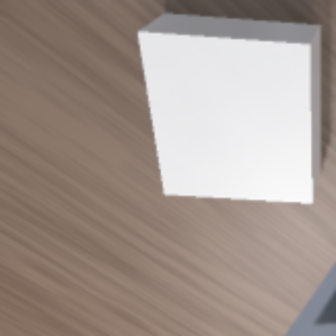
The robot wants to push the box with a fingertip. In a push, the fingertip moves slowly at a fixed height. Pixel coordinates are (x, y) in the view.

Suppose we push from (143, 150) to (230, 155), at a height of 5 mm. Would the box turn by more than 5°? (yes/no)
yes
